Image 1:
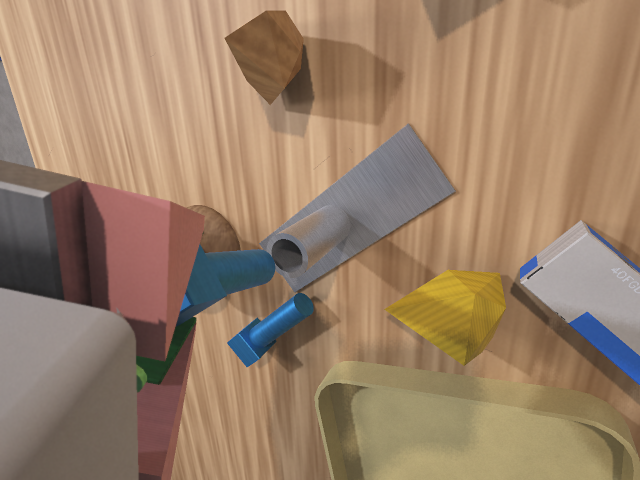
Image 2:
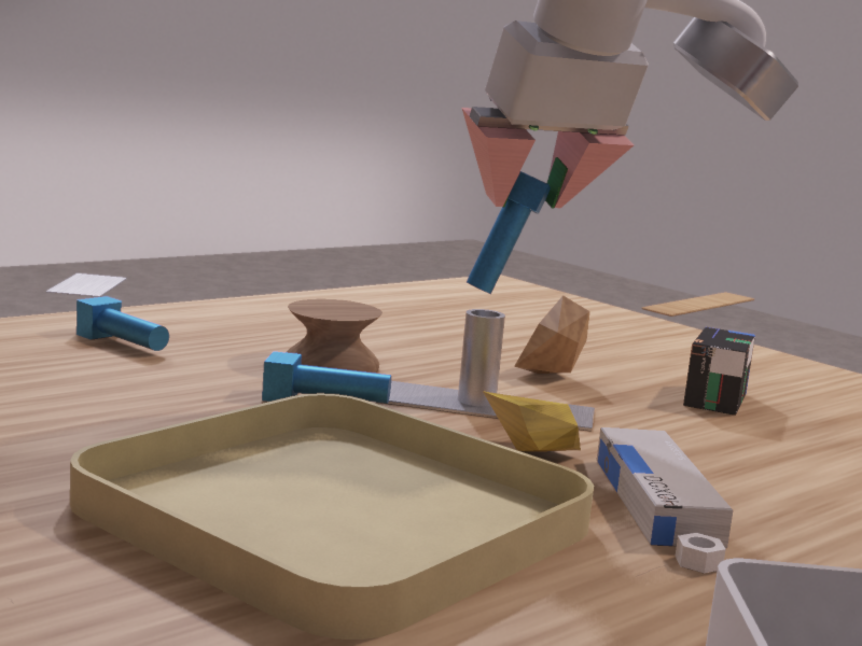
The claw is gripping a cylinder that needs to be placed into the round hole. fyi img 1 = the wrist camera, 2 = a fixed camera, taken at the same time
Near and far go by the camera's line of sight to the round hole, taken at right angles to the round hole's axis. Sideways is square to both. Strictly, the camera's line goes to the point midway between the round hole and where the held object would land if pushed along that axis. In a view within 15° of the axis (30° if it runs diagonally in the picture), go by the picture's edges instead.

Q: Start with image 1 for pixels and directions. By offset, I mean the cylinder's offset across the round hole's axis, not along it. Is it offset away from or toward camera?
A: Away

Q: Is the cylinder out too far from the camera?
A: Yes

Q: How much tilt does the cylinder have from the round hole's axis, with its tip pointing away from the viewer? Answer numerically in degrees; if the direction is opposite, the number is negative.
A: +19

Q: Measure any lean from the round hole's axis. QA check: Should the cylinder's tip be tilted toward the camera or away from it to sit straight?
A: The tip should be tilted 19° toward the camera.
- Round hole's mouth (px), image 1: (286, 256)
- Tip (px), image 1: (258, 267)
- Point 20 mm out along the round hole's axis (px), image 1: (259, 275)
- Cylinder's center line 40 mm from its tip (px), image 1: (199, 277)
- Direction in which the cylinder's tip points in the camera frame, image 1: [0.26, -0.02, 0.97]
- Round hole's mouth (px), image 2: (485, 313)
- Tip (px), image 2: (478, 288)
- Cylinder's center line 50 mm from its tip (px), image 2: (520, 200)
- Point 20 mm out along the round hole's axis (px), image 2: (489, 275)
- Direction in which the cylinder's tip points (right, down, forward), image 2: [-0.43, 0.90, 0.09]
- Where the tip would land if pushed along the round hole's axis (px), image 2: (476, 311)
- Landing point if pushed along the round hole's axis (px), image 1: (275, 256)

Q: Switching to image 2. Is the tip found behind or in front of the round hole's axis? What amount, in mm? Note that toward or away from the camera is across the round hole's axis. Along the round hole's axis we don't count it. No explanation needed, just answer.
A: Behind, 3.5 mm

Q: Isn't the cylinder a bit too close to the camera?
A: No

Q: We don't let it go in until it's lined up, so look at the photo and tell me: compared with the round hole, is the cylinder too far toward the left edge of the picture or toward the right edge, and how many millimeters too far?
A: Toward the left edge, 5.0 mm

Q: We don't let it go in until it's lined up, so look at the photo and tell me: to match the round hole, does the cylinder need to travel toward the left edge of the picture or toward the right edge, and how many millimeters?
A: Toward the right edge, 5.0 mm
